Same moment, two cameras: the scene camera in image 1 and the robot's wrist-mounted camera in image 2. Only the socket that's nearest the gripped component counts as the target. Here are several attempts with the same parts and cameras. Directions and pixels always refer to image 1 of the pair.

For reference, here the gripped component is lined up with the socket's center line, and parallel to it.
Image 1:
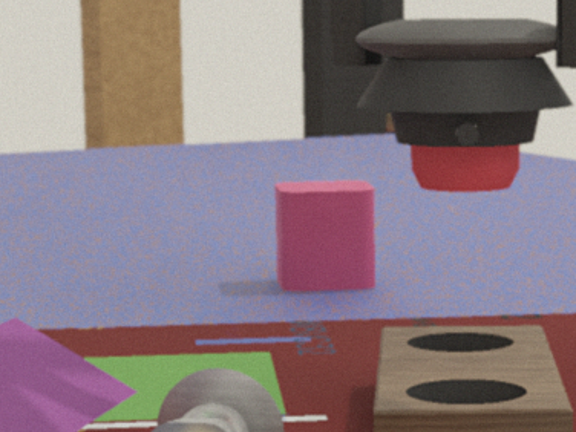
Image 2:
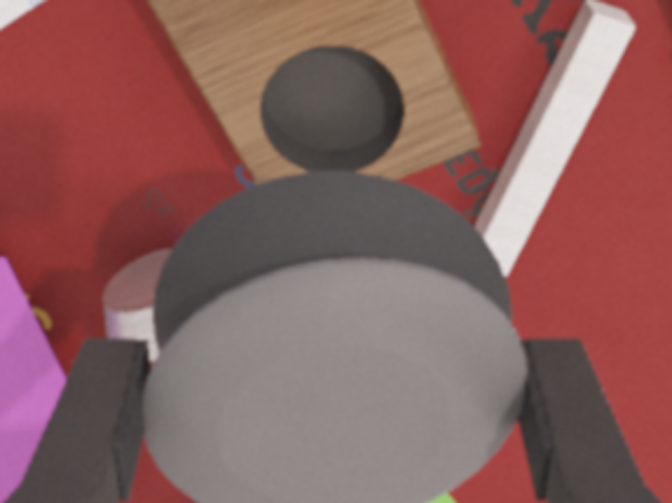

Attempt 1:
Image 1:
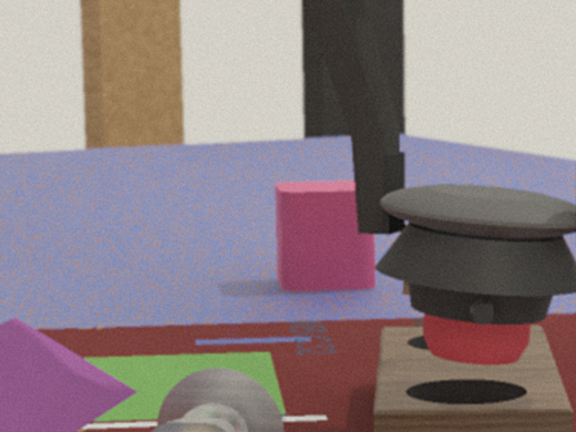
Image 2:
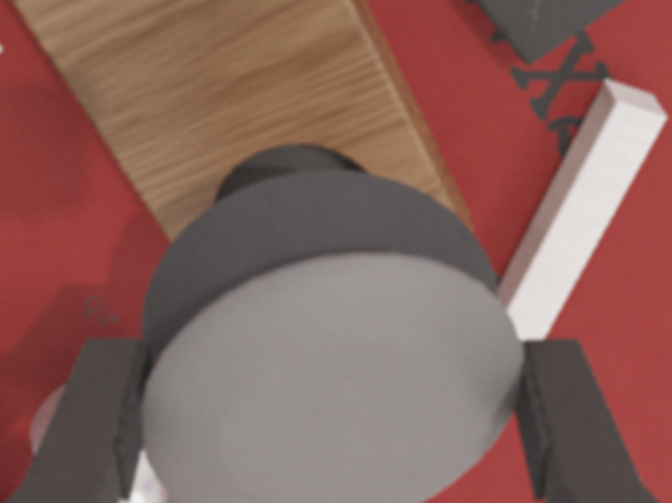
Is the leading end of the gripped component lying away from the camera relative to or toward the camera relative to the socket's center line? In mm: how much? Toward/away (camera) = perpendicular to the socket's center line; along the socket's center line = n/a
toward, 1.8 mm

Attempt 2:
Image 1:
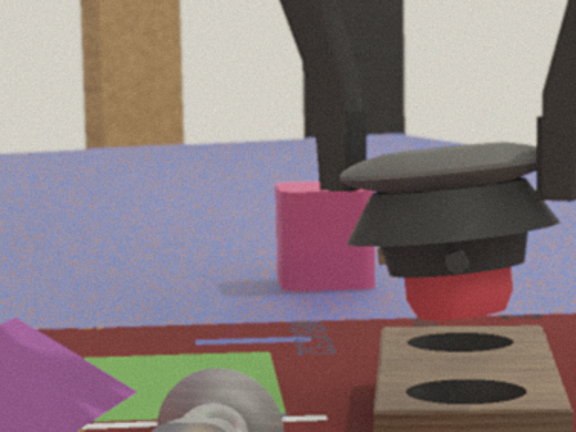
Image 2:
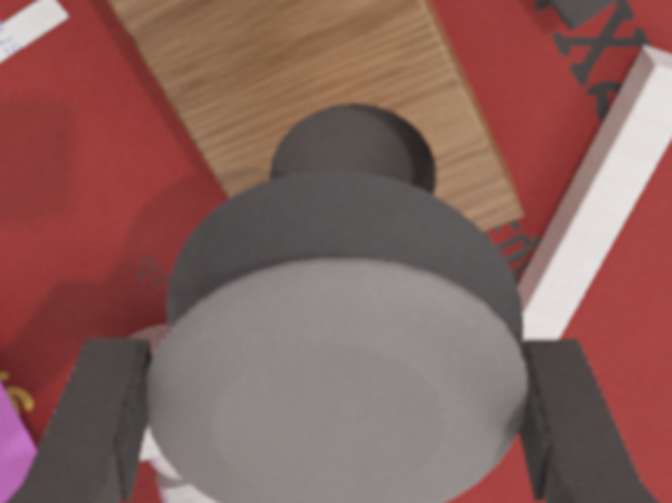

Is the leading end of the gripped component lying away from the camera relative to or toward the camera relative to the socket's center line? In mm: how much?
toward, 2.2 mm
